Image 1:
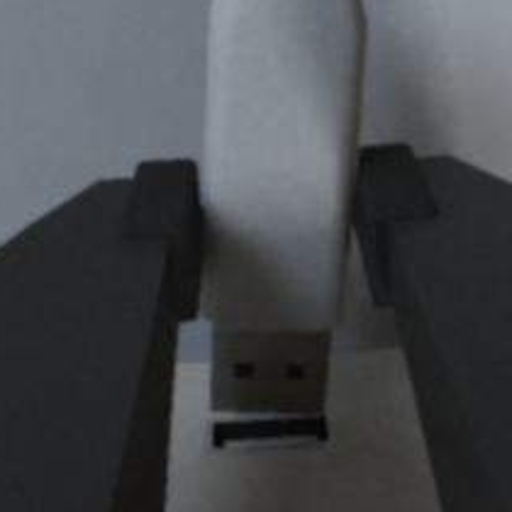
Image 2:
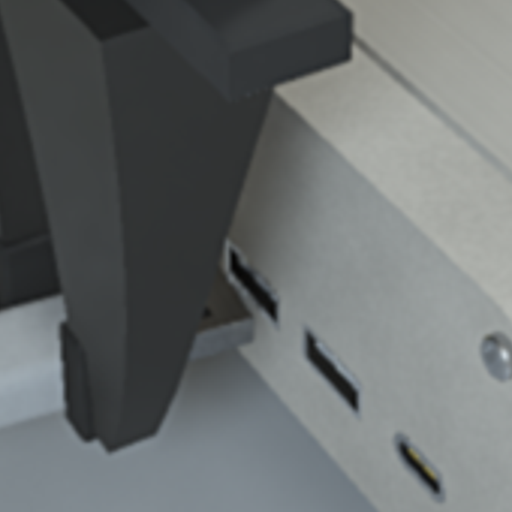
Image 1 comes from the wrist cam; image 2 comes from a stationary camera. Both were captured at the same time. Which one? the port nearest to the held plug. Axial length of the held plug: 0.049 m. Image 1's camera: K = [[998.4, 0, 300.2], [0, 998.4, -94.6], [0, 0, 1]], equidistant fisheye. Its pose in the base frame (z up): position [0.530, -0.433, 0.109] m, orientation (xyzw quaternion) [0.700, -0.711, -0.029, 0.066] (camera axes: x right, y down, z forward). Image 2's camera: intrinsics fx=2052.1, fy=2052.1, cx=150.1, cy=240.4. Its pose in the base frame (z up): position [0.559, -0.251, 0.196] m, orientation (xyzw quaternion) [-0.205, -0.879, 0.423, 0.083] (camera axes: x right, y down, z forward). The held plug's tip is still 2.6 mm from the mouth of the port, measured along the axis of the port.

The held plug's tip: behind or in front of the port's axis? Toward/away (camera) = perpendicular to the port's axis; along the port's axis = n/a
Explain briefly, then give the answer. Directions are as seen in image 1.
Image 1: tip at (266, 402), port at (270, 432)
Image 2: tip at (236, 302), port at (252, 284)
Let g be the gap along the axis, d the offset away from image 1's camera, and s the offset to the right in image 1
s ≈ -0.1 mm
In image 1 it looks 3.3 mm out along the axis: 0.79 g + 0.61 d = 3.3
In image 2 it looks 1.5 mm across the axis (down is positive): 0.73 d - 0.68 s = 1.5
Solving: g = 2.7 mm, d = 2.0 mm
Answer: behind
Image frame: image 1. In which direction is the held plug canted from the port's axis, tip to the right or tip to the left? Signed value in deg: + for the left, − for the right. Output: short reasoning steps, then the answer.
Tip at (266, 402)
30 mm back along its center line: (281, 146)
If it were straight, that would be at (243, 147)
The difference has a component of 37.5 px to the right
At about 10.57 px/mm, that's 37.5 / 10.57 = 3.5 mm
Its rear end leans asin(3.5 / 30) = 7° that way, so its tip points to the left
Answer: 7
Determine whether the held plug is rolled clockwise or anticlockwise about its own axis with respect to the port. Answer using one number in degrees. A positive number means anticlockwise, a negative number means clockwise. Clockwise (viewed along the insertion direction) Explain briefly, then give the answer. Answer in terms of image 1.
Across its tip, its midline runs from (209, 400) to (323, 403)
Matched to the port, that would run from (209, 400) to (323, 403)
So it's rolled about 0°
Answer: 0
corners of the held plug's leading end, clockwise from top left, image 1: (210, 388), (321, 391), (324, 415), (209, 412)
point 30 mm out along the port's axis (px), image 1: (247, 180)
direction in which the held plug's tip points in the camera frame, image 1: [-0.06, 0.99, 0.13]
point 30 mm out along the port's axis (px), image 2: (47, 361)
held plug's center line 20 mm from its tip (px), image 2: (93, 342)
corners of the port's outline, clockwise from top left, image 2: (229, 244), (277, 296), (276, 324), (229, 272)
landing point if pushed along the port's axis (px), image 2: (253, 296)
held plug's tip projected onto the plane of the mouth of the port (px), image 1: (268, 421)
